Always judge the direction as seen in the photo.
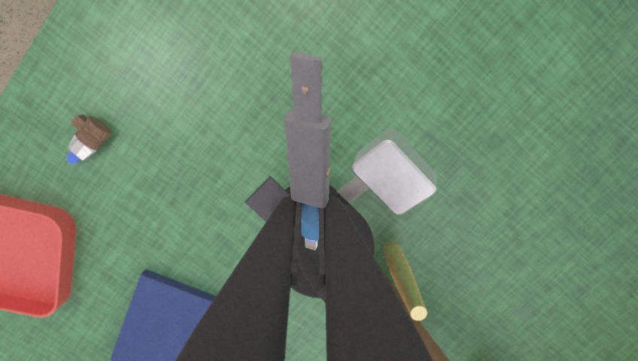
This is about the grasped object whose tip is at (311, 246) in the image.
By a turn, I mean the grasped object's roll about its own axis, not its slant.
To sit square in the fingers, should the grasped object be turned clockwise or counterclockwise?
counterclockwise

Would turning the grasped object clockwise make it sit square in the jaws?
no
